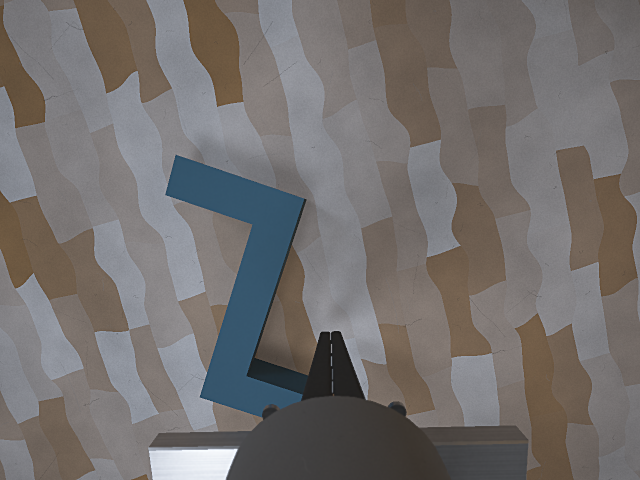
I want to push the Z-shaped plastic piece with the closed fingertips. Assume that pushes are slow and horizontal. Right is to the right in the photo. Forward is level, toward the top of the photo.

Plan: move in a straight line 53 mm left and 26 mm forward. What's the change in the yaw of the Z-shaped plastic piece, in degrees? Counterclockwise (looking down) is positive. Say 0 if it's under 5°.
0

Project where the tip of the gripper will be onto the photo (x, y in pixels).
(239, 294)

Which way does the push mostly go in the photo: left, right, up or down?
left

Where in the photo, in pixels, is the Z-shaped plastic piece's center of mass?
(253, 297)

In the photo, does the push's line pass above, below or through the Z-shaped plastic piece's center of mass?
Through it
